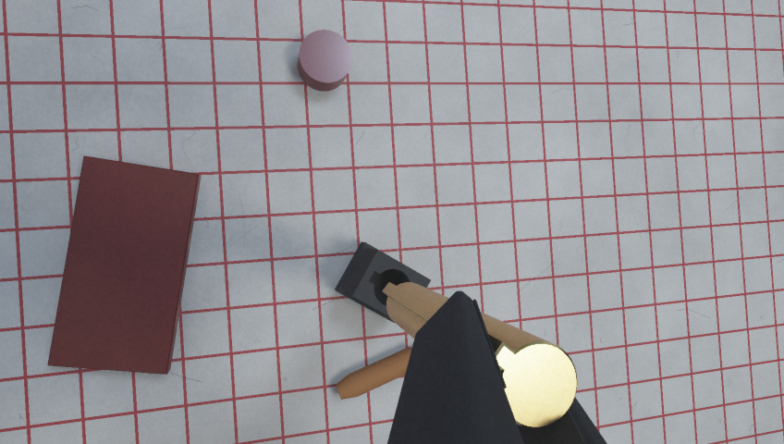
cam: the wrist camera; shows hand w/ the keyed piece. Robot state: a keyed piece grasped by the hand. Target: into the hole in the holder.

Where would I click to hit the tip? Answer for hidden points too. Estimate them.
(407, 304)
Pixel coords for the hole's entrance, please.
(392, 287)
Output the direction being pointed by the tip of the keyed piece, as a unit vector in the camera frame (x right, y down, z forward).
[-0.22, 0.00, 0.98]
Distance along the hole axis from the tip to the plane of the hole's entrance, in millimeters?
Hard to tell from nearly end-on: probably 33 to 56 mm. A look from the side would settle it.
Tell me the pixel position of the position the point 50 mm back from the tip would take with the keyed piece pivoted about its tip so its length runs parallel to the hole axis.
(465, 331)
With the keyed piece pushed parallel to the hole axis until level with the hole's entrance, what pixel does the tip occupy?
(378, 290)
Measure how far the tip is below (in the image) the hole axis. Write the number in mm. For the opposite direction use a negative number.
1.0
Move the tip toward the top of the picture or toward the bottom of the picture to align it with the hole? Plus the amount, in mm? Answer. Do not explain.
up, 1.0 mm
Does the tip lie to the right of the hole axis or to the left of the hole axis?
left
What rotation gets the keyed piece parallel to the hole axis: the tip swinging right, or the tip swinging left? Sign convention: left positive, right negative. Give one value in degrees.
0.8
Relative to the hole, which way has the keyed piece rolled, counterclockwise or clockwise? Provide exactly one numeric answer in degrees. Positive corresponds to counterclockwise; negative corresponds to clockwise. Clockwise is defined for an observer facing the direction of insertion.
-8.6
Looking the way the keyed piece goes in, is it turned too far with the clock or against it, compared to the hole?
With it
